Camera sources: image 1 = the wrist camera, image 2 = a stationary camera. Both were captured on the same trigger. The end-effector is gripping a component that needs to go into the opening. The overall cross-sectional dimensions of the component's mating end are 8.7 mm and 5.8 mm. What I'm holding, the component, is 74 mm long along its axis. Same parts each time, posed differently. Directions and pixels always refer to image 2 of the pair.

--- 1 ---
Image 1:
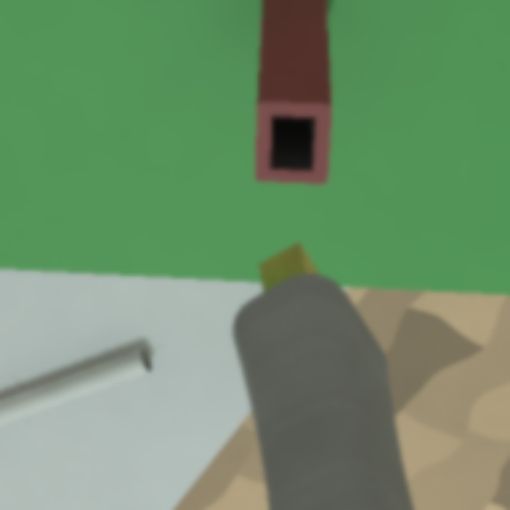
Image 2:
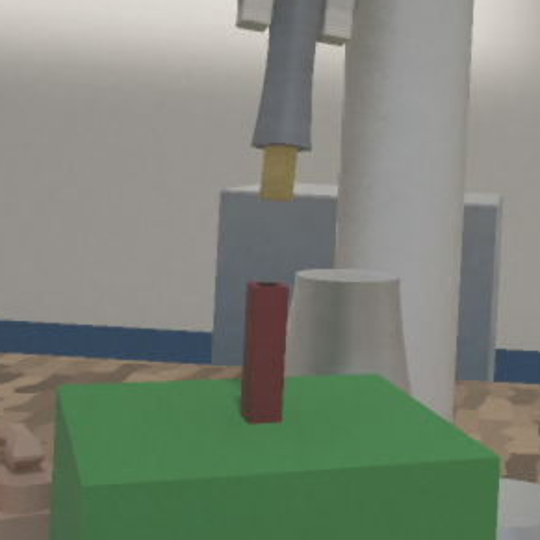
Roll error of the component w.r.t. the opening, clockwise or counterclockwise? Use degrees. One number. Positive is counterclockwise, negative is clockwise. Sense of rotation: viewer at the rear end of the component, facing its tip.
32
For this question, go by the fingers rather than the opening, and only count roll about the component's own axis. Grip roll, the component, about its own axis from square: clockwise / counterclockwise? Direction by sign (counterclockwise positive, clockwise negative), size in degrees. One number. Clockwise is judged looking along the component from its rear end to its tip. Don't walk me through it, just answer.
32
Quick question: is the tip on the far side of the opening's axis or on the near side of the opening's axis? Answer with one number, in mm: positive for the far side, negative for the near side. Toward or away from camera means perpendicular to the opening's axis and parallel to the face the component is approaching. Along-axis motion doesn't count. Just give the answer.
-2.5
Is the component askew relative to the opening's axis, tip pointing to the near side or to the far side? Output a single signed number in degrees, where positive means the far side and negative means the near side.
-10
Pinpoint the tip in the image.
(275, 199)
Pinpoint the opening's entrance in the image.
(267, 284)

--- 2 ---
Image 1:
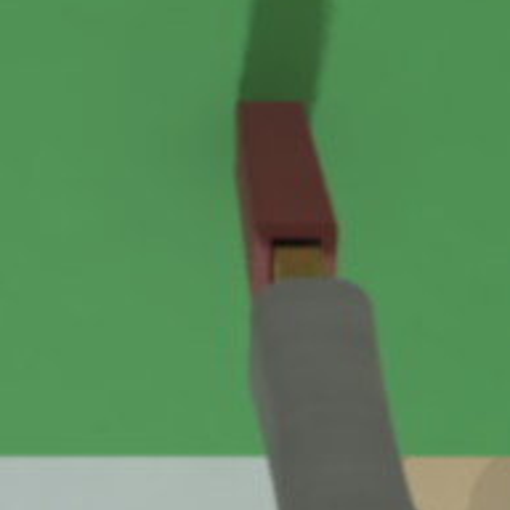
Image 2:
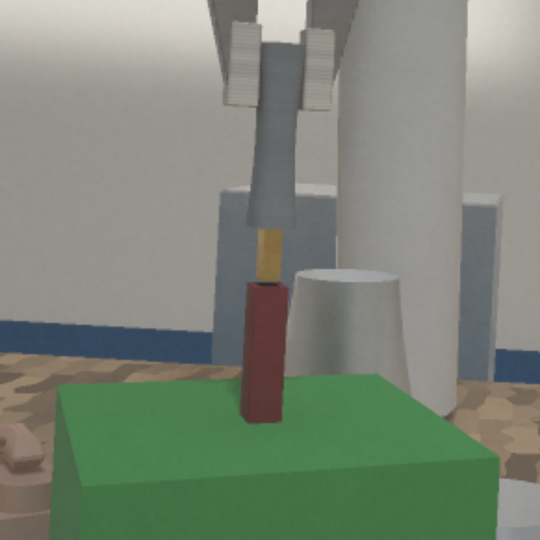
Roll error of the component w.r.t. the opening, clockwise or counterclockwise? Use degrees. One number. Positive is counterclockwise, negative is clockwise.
0
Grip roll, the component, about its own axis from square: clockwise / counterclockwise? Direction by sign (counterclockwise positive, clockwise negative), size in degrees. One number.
0
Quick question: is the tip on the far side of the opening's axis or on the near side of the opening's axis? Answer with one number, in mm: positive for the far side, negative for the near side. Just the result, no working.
0.0
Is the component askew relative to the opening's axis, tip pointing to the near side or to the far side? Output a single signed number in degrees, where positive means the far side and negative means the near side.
0
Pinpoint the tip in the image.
(267, 279)
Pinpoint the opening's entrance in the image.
(267, 284)

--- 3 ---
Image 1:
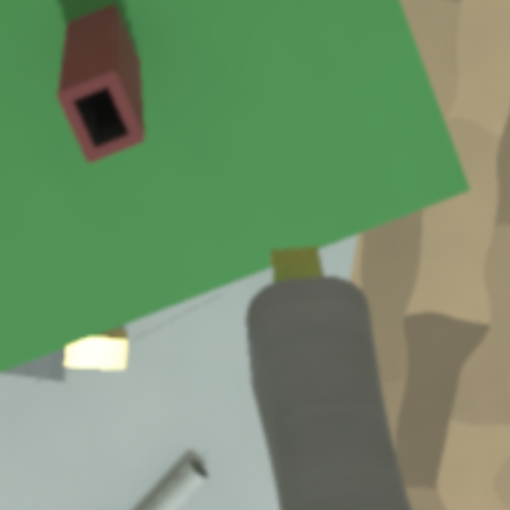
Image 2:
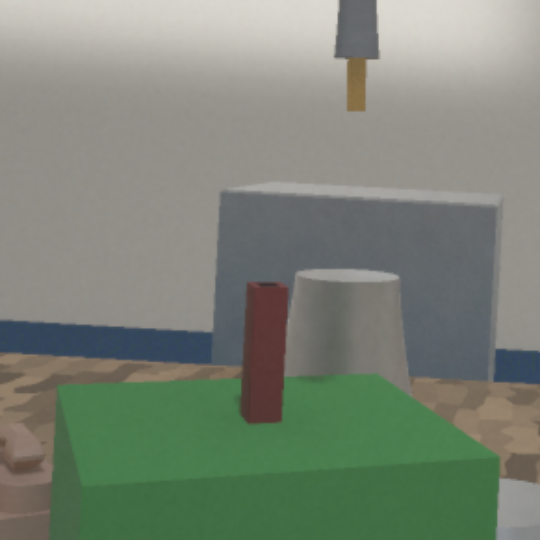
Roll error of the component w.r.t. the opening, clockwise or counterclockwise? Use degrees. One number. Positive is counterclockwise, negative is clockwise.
-17
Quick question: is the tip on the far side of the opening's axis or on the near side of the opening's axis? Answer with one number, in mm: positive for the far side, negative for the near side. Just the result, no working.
-4.4
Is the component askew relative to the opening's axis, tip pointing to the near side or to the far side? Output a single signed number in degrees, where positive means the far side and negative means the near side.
1
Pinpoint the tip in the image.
(356, 110)
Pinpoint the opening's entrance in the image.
(267, 284)

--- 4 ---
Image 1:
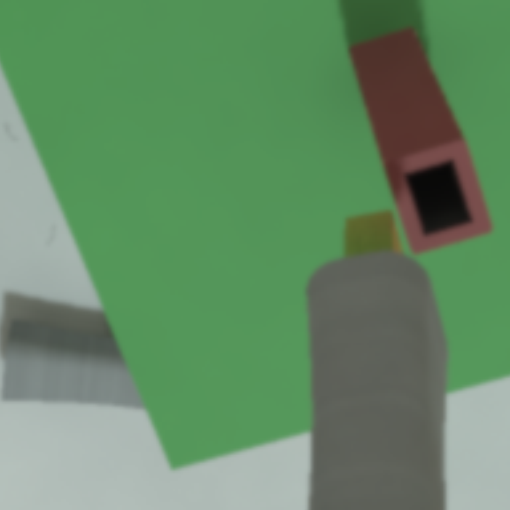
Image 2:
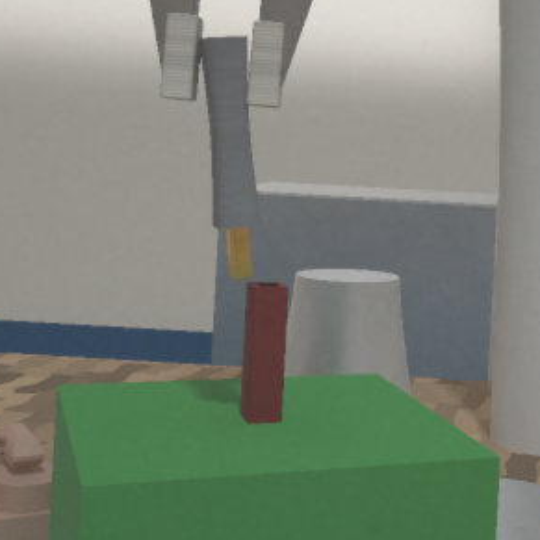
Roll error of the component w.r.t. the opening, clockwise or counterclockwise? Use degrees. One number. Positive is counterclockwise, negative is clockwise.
-3
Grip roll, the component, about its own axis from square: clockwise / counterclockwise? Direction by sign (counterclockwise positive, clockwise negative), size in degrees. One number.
17
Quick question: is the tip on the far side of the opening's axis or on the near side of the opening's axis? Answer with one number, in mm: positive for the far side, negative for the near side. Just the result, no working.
-3.6
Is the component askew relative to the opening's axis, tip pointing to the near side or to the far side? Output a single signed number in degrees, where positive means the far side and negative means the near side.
4
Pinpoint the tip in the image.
(240, 276)
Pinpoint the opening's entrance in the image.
(267, 284)
